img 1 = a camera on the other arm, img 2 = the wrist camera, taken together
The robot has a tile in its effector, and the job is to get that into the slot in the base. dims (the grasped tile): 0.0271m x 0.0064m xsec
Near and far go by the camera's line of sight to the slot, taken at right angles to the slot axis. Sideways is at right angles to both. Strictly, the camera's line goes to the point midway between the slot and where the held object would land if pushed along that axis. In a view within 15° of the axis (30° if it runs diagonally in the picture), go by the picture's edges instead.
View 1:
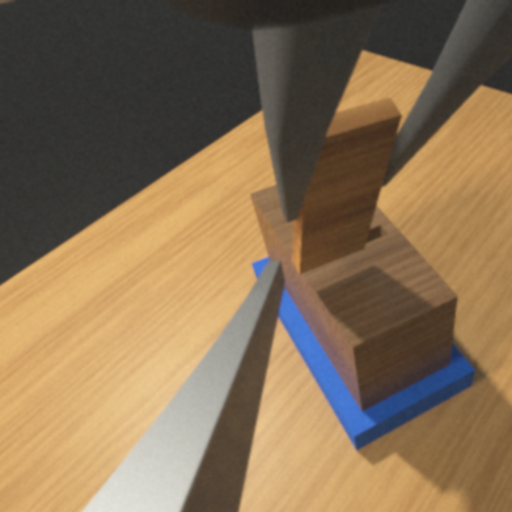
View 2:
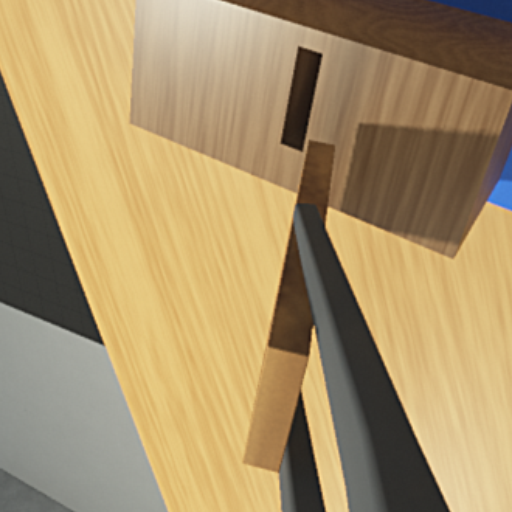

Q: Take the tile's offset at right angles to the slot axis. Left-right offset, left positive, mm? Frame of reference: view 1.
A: 11.3 mm

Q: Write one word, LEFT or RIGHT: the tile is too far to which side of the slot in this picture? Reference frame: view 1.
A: LEFT

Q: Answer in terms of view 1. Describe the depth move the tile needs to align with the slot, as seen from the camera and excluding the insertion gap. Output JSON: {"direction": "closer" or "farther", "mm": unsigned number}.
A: {"direction": "farther", "mm": 16.8}

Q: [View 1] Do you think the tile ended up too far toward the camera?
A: Yes

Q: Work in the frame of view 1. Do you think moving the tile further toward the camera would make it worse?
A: Yes

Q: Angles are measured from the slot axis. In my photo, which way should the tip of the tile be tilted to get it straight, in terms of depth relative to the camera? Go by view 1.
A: Toward the camera

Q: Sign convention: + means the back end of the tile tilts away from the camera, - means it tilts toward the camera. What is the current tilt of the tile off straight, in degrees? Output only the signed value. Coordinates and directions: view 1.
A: -18

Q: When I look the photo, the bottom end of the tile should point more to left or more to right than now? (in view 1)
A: right

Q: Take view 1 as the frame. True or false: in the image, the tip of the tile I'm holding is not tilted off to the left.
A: False
